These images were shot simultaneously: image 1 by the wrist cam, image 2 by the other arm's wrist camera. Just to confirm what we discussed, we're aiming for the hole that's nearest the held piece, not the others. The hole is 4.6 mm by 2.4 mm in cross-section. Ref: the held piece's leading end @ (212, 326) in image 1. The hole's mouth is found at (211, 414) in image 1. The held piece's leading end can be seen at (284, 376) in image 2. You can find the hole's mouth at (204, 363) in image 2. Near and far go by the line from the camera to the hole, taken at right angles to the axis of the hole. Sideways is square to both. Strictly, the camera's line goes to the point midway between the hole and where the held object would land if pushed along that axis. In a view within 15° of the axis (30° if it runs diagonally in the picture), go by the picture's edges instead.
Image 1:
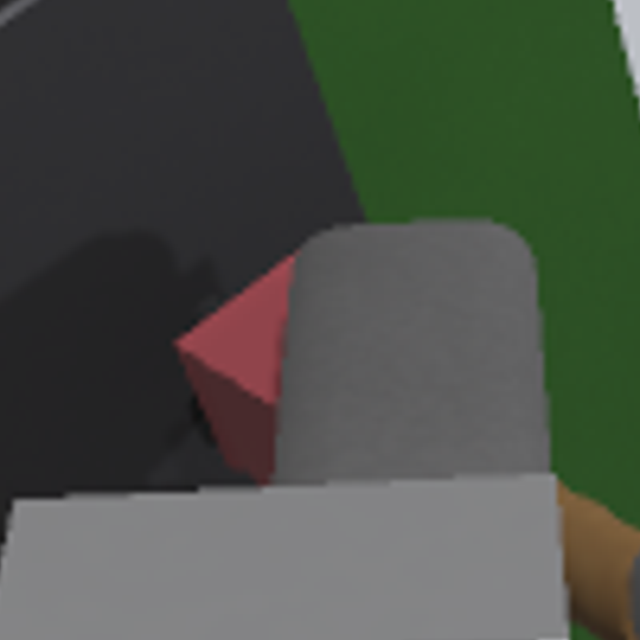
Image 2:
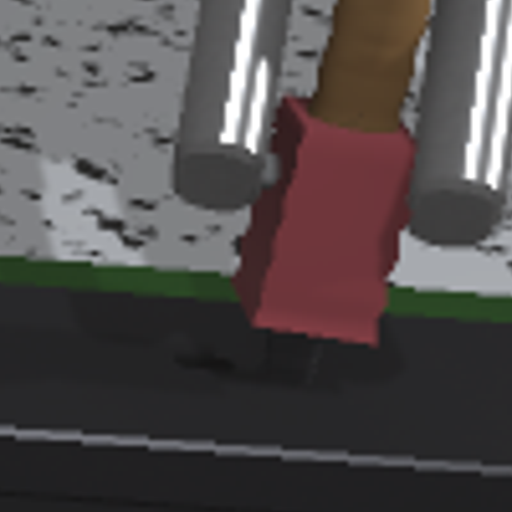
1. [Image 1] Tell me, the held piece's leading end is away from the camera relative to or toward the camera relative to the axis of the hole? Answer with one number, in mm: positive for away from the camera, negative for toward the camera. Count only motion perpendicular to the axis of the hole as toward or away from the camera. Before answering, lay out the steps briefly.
Image 1: tip at (212, 326), hole at (211, 414)
Image 2: tip at (284, 376), hole at (204, 363)
Let g be the gap along the axis, d the offset away from image 1's camera, and s the offset downward in image 1
s ≈ -4.1 mm
In image 1 it looks -2.7 mm out along the axis: 0.72 g + 0.69 d + 0.01 s = -2.7
In image 2 it looks 0.1 mm out along the axis: 0.92 g - 0.25 d + 0.31 s = 0.1
Solving: g = 0.3 mm, d = -4.2 mm
=> -4.2
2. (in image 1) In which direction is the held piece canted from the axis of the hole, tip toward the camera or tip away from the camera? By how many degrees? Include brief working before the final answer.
Tip at (212, 326)
30 mm back along its center line: (555, 544)
If it were straight, that would be at (581, 563)
The difference has a component of 30.5 px toward the camera
At about 12.23 px/mm, that's 30.5 / 12.23 = 2.5 mm
Its rear end leans asin(2.5 / 30) = 5° that way, so its tip points away from the camera
=> away, 5°
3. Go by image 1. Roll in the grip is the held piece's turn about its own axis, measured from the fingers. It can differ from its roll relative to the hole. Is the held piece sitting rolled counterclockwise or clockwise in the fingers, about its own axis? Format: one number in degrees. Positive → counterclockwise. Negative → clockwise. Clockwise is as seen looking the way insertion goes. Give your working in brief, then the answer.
Across its tip, its midline runs from (199, 336) to (224, 317)
Square in the fingers, that would run from (198, 333) to (225, 320)
So it's rolled about 13° counterclockwise
=> 13
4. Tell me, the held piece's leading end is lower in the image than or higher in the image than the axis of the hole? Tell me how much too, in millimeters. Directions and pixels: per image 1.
higher, 4.1 mm
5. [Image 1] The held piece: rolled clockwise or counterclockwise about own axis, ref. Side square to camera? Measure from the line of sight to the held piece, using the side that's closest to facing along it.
clockwise
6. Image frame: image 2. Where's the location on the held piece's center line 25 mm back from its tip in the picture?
(369, 57)
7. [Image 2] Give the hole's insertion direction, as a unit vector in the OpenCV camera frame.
[-0.09, 0.92, 0.39]
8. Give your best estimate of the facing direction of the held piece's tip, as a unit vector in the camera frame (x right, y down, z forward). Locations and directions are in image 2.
[-0.16, 0.92, 0.35]
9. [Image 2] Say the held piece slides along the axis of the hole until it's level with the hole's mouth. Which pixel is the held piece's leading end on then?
(283, 380)
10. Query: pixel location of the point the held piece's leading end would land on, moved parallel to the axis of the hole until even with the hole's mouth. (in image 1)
(209, 324)
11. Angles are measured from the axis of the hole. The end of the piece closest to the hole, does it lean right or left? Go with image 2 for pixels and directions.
It leans left.
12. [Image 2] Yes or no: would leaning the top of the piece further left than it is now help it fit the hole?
yes
